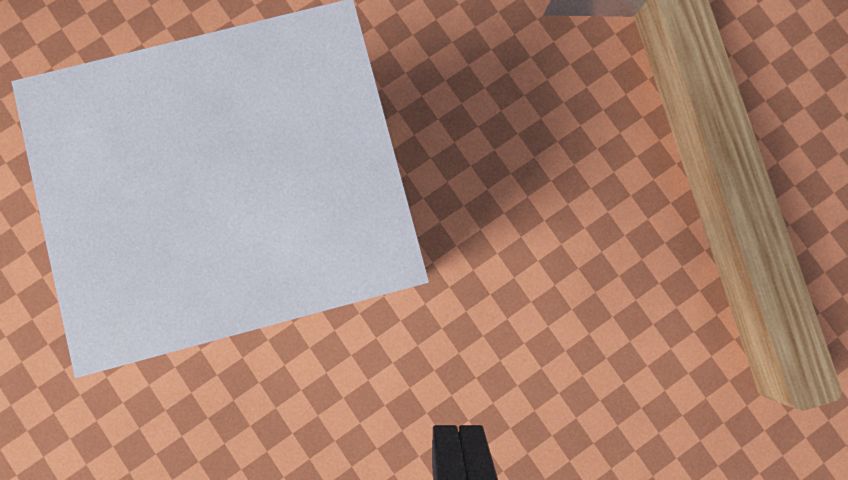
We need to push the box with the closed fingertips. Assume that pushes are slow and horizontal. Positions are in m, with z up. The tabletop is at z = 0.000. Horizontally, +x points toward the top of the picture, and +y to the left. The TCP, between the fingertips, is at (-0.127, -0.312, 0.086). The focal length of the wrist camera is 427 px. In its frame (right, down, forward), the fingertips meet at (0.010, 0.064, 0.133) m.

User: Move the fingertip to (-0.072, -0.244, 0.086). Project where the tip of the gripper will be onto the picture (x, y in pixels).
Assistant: (242, 267)

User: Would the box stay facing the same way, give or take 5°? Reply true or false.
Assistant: false
